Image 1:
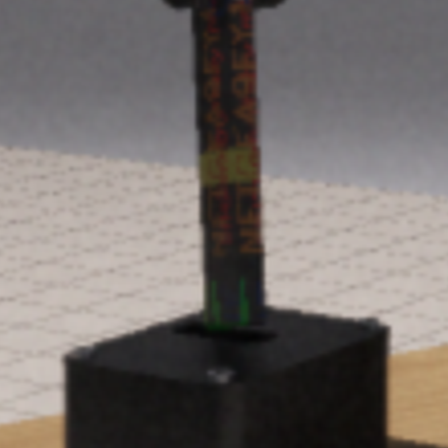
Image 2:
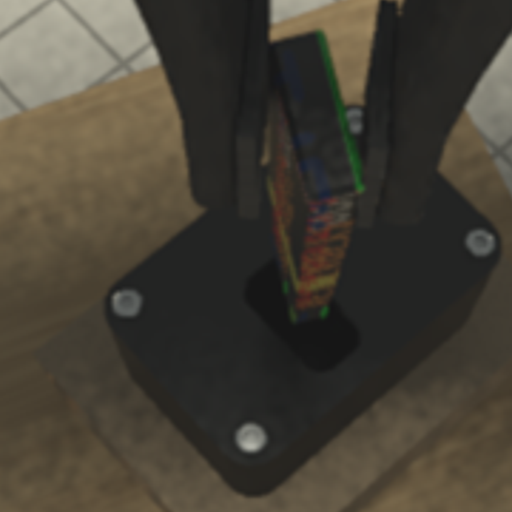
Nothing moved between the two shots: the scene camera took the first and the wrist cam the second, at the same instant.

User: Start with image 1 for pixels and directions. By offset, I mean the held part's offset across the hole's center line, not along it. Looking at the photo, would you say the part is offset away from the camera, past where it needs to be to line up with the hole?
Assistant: No
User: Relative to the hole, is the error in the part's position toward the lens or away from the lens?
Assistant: Toward the lens
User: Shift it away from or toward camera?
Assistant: Away
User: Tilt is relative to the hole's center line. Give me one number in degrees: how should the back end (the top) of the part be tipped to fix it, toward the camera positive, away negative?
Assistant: +13°
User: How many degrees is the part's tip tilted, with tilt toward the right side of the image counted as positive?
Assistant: 3°
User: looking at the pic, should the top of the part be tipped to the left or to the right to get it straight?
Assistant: right
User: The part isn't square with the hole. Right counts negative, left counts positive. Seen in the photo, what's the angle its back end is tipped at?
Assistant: 3°
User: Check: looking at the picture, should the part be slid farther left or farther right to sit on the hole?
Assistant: Farther left
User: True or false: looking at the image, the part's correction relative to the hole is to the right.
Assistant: False
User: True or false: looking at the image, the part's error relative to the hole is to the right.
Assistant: True
